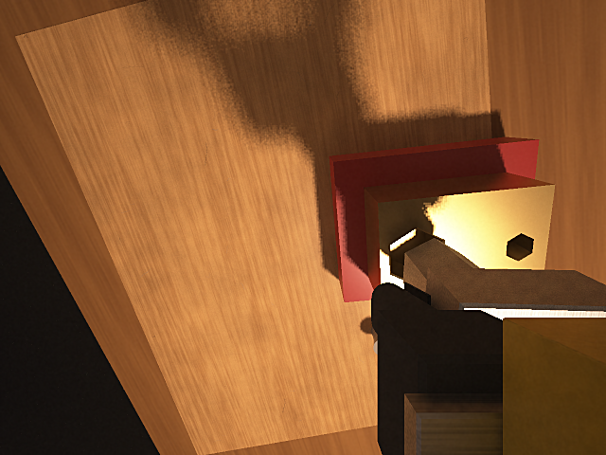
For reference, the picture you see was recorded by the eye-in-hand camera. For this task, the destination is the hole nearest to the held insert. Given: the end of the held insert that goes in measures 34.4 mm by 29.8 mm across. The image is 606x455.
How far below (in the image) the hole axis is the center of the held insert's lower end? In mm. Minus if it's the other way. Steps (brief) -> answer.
Tip at [431, 268], hole at [417, 257]
Gap along the axis ≈ 20.3 mm
Pushed straight in, it lands at [419, 254]
Its miss has a component of 3.5 px toward the top of the picture
Scale that way ≈ 1.55 px/mm
Offset = 3.5 / 1.55 = 2.3 mm
=> -2.3
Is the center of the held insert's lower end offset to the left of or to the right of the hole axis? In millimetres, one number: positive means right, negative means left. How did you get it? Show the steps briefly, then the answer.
Tip at [431, 268], hole at [417, 257]
Gap along the axis ≈ 20.3 mm
Pushed straight in, it lands at [419, 254]
Its miss has a component of 1.9 px right
Scale that way ≈ 1.66 px/mm
Offset = 1.9 / 1.66 = 1.1 mm
=> 1.1
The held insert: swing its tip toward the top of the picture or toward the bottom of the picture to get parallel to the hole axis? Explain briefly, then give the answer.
Tip at [431, 268]
30 mm back along its center line: [452, 291]
If it were straight, that would be at [455, 295]
The difference has a component of 4.5 px toward the top of the picture
At about 1.97 px/mm, that's 4.5 / 1.97 = 2.3 mm
Its back end leans asin(2.3 / 30) = 4° that way, so its tip points toward the bottom of the picture
=> Up
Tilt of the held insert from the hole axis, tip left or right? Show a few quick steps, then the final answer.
Tip at [431, 268]
30 mm back along its center line: [452, 291]
If it were straight, that would be at [455, 295]
The difference has a component of 3.5 px left
At about 2.18 px/mm, that's 3.5 / 2.18 = 1.6 mm
Its back end leans asin(1.6 / 30) = 3° that way, so its tip points right
=> Right
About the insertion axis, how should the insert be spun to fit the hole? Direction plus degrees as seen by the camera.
CCW 6°
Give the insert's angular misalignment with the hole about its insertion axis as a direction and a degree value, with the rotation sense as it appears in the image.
clockwise 6 deg
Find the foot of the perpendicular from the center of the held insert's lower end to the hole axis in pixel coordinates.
[429, 272]
